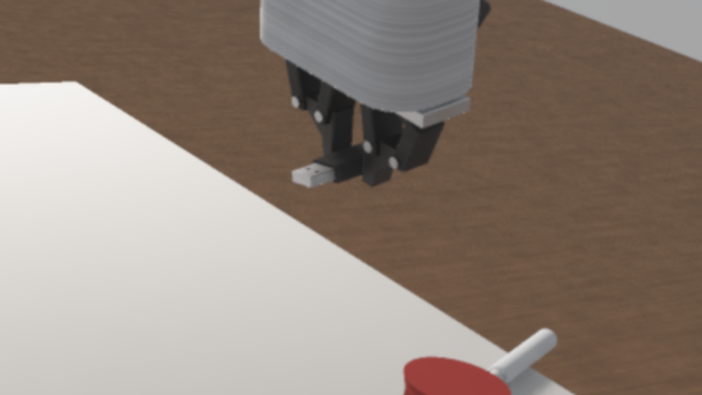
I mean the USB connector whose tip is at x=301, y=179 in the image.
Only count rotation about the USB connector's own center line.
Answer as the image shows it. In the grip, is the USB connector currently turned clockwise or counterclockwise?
counterclockwise
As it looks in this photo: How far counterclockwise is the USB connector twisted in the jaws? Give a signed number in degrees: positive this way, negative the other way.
+14
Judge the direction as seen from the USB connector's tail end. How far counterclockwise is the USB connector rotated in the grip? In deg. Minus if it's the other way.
-14
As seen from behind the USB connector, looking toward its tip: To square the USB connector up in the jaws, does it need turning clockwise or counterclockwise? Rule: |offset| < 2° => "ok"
counterclockwise
